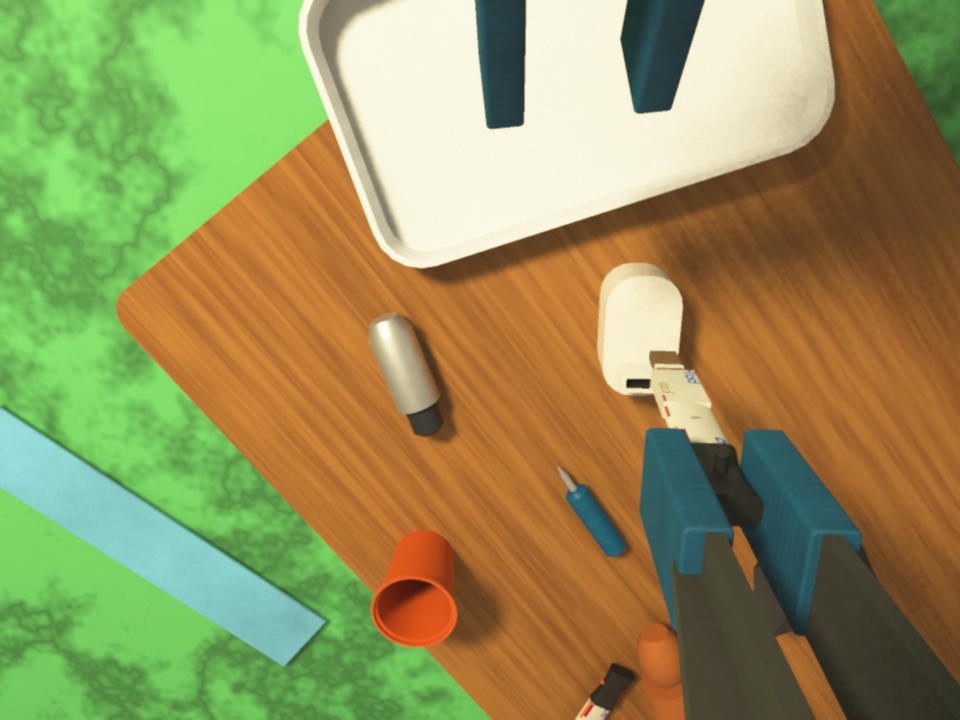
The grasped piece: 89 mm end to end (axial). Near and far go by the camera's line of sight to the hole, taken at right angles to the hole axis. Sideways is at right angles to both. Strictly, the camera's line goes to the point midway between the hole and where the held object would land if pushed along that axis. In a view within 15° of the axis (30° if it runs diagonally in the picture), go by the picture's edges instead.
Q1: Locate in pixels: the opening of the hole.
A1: (638, 383)
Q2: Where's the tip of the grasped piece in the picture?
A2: (662, 354)
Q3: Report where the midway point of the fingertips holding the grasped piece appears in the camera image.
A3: (709, 472)
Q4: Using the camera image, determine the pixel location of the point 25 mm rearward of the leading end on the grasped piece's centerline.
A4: (675, 385)
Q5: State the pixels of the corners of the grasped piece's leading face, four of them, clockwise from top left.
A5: (650, 350), (675, 351), (674, 359), (649, 358)
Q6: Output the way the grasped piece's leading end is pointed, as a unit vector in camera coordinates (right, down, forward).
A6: [0.08, -0.35, 0.93]
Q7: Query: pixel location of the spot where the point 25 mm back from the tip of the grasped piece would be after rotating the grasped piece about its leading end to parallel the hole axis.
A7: (678, 385)
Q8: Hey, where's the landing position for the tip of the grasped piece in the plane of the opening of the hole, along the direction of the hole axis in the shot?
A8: (640, 315)
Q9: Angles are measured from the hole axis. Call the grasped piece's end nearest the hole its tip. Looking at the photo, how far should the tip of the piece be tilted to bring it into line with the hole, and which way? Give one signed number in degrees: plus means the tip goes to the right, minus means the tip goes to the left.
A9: -2°
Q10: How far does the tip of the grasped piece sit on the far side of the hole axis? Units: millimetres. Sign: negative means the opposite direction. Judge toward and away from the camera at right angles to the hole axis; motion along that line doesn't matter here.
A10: -25
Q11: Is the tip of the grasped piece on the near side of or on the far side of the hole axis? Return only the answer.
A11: Near side
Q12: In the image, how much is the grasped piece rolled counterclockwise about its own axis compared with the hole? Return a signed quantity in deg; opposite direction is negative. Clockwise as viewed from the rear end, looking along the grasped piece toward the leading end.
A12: -1
